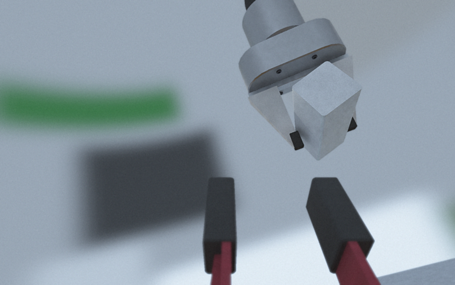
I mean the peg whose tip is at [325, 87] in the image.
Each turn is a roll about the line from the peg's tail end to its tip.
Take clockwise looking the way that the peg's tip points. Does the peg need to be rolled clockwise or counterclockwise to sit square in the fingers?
counterclockwise

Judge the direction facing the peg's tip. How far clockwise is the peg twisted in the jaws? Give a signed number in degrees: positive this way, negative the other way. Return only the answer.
-18

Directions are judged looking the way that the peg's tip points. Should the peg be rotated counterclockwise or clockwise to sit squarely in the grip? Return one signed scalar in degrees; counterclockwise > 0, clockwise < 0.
18

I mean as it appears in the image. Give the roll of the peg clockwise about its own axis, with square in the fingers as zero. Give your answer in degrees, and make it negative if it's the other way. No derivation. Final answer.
-18
